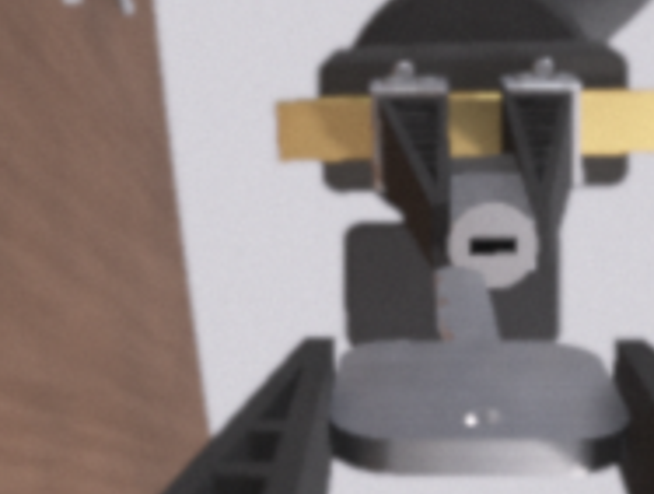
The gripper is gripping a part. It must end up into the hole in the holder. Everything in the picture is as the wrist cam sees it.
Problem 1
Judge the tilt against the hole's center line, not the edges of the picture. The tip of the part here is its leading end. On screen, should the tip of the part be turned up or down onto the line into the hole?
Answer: up

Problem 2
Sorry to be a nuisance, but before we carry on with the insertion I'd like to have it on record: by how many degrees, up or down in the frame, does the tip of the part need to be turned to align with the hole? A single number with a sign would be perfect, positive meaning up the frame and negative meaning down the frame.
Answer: +1.5°

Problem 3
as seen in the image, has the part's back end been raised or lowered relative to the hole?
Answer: it's been raised.

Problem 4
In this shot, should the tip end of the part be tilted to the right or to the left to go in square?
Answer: It should be tilted to the right.

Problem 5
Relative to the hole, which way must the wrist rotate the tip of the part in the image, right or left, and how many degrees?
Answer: Right, 1.8 degrees

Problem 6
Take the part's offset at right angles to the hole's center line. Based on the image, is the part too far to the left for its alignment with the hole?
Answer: Yes
